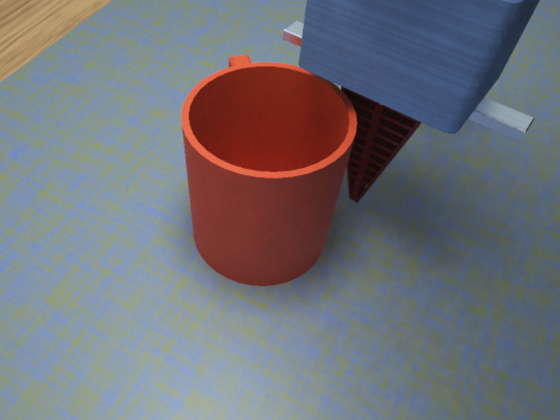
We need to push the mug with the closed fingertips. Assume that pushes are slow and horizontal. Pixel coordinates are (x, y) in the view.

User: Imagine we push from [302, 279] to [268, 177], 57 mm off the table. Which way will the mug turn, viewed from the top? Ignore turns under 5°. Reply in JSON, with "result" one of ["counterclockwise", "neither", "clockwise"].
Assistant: {"result": "neither"}
